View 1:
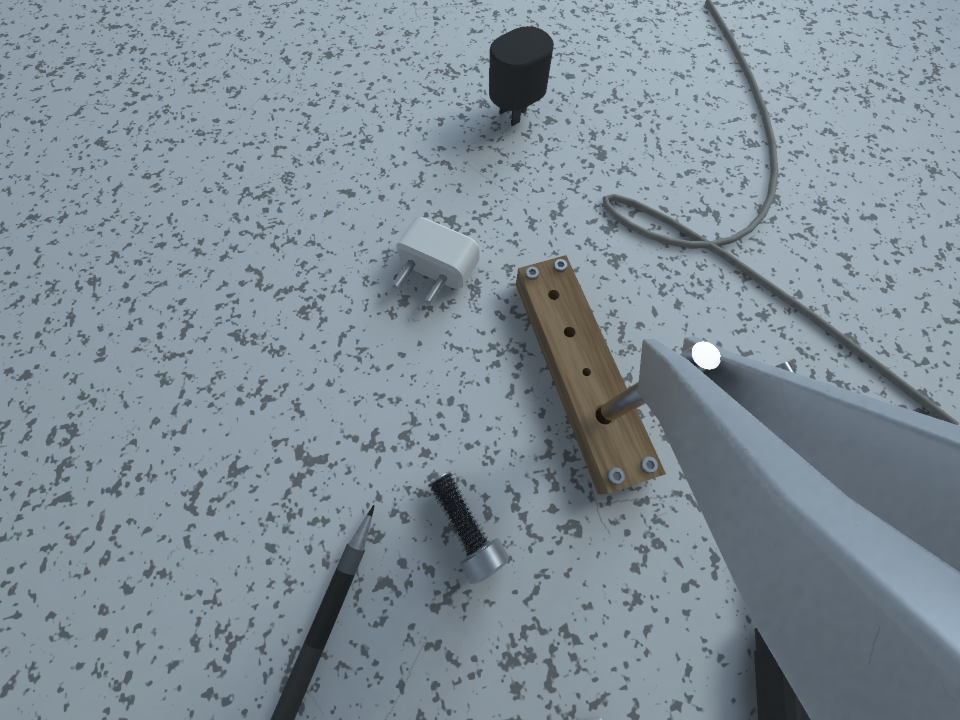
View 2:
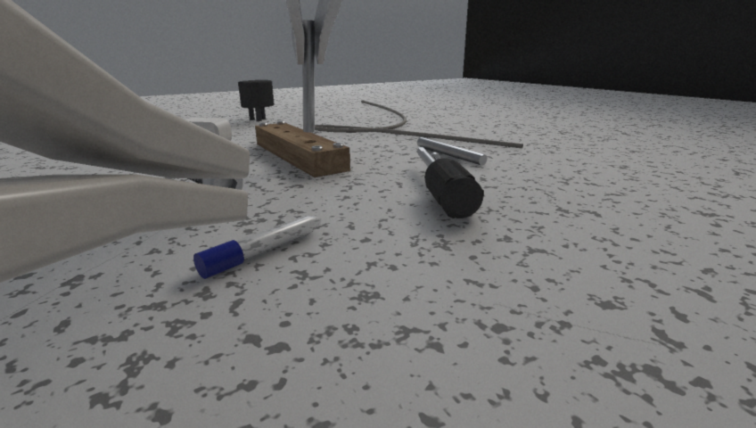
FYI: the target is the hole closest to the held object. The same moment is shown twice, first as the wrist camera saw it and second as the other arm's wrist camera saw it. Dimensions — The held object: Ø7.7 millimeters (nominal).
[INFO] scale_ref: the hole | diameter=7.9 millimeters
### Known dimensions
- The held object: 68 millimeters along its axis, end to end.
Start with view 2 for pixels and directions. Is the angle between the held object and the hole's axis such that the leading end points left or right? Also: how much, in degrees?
Left, 4°
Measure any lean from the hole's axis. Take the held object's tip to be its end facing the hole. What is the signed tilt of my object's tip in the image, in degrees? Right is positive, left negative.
-4°
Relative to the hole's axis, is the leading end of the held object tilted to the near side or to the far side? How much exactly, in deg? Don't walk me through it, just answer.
0°
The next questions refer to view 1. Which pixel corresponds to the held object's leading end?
(609, 411)
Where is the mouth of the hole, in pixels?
(604, 415)
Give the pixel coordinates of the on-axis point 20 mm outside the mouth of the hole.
(619, 404)
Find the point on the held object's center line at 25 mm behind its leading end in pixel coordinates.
(635, 396)
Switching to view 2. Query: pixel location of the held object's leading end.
(308, 131)
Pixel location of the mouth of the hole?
(309, 141)
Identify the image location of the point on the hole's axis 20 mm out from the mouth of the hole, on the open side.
(307, 111)
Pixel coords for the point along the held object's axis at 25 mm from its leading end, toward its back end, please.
(308, 93)
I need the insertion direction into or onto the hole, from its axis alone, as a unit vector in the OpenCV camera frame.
[0.00, 0.92, 0.38]
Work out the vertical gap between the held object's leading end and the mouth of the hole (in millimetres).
7.0 mm
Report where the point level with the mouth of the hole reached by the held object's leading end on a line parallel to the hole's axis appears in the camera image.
(309, 141)
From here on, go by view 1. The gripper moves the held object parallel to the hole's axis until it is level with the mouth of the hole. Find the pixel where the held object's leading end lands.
(605, 414)
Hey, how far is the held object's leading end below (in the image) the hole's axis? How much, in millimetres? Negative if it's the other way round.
-0.1
